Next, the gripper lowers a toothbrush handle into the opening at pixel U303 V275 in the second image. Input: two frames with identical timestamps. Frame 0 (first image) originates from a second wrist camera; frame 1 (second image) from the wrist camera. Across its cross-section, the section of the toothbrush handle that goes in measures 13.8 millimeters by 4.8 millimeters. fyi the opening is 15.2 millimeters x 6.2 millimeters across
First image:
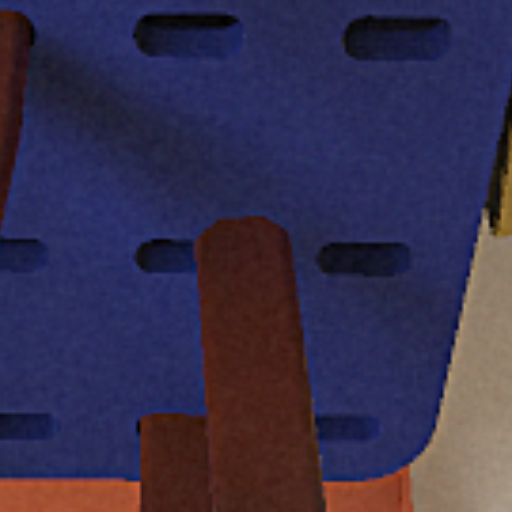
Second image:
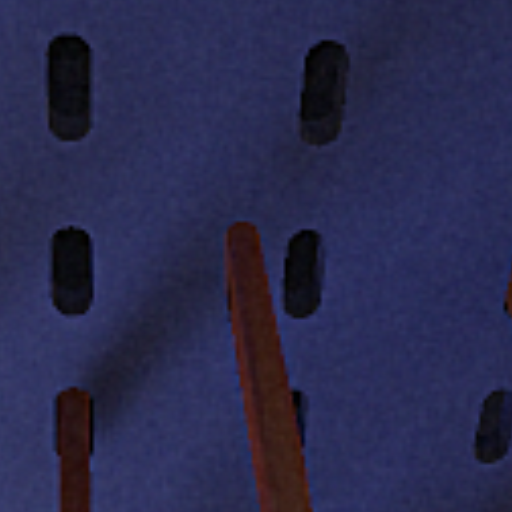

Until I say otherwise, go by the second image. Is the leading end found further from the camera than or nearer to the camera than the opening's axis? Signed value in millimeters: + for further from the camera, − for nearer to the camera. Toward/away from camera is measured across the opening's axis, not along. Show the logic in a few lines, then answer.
The second image: leading end at (240, 251), opening at (303, 275)
The first image: leading end at (241, 225), opening at (183, 257)
Let g be the gap along the axis, d the offset away from the second image's camera, and s the offset to the right in the second image
s ≈ -8.6 mm
In the second image it looks -5.3 mm out along the axis: 0.52 g + 0.86 d + 0.03 s = -5.3
In the first image it looks 8.5 mm across the axis (right is positive): -0.98 d + 0.21 s = 8.5
Solving: g = 7.7 mm, d = -10.5 mm
Answer: -10.5
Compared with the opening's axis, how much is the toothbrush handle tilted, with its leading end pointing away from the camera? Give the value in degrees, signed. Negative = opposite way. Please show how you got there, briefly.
If it were straight, the toothbrush handle would be seen about 30° from end-on
It's seen about 29° from end-on
Its rear end leans 30 - 29 = 1° nearer to the camera, so its leading end points further from the camera
Answer: 1
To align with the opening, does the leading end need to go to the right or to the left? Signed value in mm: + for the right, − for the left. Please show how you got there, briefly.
Leading end at (240, 251), opening at (303, 275)
Gap along the axis ≈ 7.6 mm
Pushed straight in, it lands at (235, 225)
Its miss has a component of 57.4 px to the left
Scale that way ≈ 6.71 px/mm
Offset = 57.4 / 6.71 = 8.6 mm
Answer: 8.6
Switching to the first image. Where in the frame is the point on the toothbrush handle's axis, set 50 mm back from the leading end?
(265, 466)
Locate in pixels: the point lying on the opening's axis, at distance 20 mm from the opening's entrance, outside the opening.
(185, 340)
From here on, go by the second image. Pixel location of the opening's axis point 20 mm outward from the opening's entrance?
(320, 347)
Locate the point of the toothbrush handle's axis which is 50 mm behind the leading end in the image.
(276, 454)
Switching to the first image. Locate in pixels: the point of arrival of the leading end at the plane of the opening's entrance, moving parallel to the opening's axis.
(239, 195)
